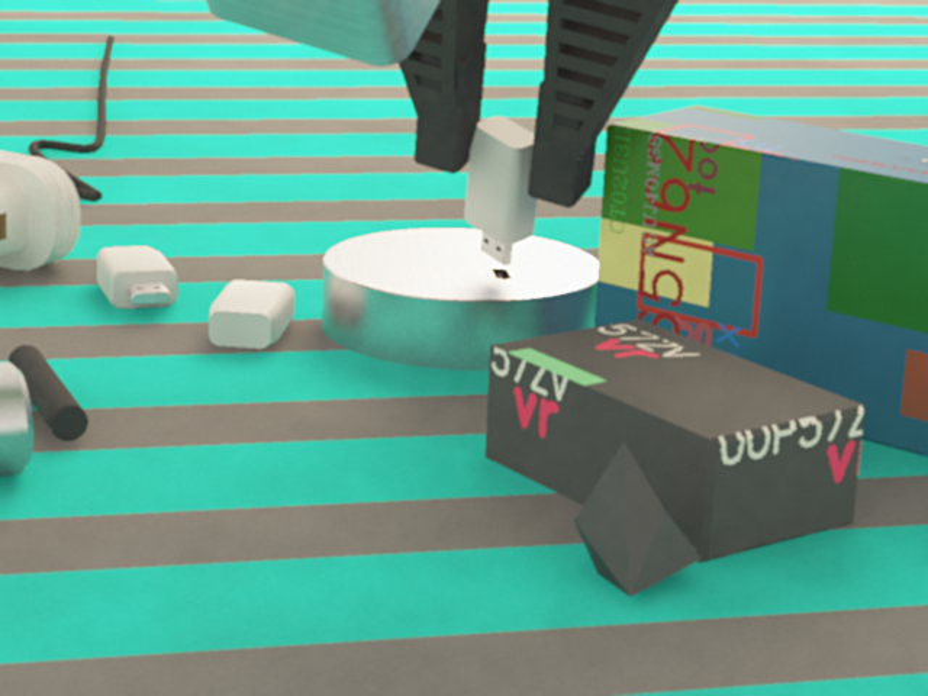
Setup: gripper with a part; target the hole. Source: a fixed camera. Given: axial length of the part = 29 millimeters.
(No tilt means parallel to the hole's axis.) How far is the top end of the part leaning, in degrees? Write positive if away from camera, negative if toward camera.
-17°
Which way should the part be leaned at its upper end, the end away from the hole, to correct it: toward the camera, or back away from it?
Back away from it
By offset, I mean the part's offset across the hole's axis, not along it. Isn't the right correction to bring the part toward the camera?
No
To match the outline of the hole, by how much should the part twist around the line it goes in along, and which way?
Clockwise, 36°.
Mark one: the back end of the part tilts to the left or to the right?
right
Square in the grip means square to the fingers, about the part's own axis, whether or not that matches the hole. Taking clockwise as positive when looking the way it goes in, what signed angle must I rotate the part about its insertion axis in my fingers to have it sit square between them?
-24°
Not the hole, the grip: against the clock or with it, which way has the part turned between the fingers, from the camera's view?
with
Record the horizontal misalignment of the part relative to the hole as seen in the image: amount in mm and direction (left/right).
1.3 mm left
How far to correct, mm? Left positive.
-1.3 mm
